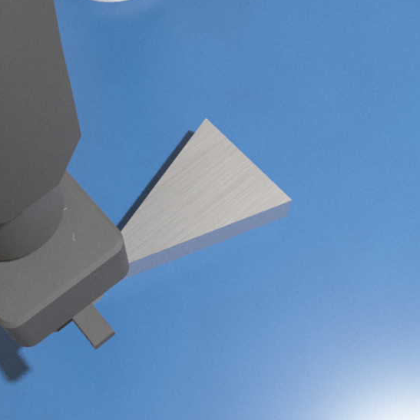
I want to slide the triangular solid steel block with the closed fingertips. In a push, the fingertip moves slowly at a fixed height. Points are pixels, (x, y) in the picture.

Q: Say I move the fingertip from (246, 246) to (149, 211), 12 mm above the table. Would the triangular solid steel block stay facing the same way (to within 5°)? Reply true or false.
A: false

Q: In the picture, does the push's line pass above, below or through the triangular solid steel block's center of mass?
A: Below it

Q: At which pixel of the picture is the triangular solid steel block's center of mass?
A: (196, 204)
